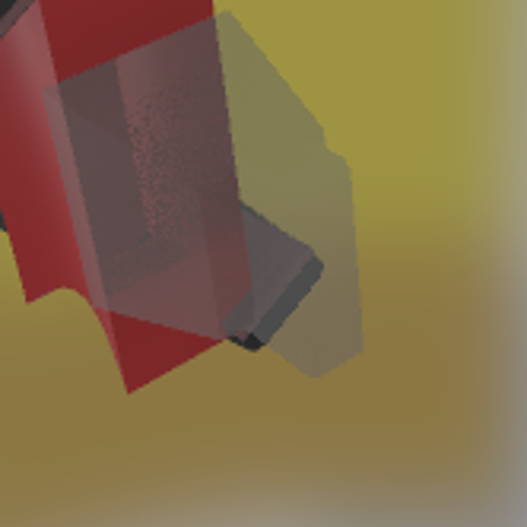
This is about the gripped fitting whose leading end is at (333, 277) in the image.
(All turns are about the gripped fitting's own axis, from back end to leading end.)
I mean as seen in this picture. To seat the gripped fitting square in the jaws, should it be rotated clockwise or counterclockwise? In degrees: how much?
28° counterclockwise
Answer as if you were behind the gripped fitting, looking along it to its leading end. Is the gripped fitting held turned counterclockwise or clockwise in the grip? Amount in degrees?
28° counterclockwise
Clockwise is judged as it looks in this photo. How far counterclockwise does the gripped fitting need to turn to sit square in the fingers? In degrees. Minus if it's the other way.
28
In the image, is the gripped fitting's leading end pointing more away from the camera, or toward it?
Toward
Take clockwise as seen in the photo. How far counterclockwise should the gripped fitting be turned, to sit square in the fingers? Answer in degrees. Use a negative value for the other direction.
28
